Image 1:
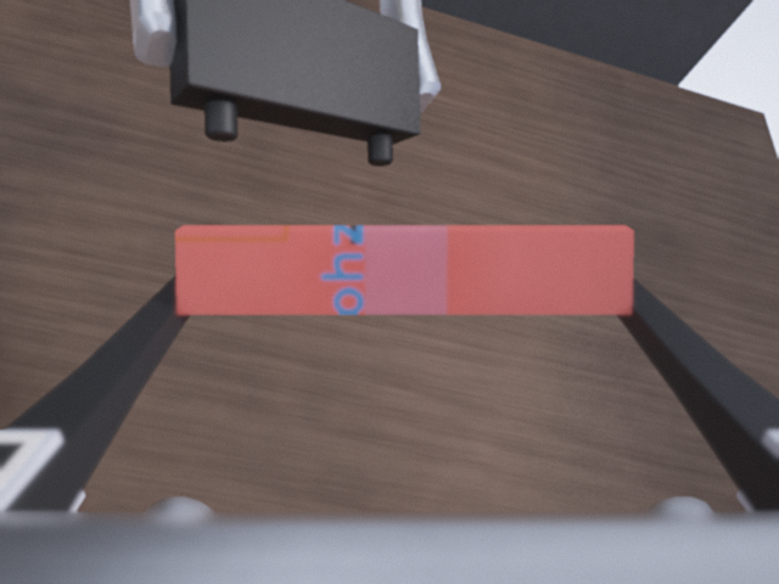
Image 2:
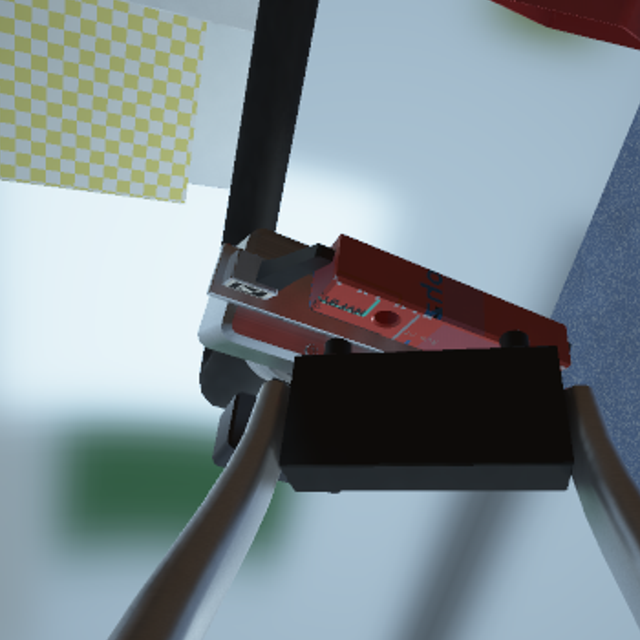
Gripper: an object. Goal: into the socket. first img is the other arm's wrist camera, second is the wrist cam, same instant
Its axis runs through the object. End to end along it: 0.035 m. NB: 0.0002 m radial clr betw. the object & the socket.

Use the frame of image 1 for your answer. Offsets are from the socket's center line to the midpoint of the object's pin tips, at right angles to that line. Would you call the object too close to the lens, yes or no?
No
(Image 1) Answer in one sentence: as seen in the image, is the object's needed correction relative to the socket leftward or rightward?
Its needed correction is rightward.
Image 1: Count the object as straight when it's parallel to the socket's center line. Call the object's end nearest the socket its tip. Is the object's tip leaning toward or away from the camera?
It's leaning toward the camera.
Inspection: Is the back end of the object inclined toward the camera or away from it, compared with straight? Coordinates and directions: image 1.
The back end is inclined 2° away from the camera.
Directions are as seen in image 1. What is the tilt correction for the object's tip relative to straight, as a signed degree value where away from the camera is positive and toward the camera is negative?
+2°
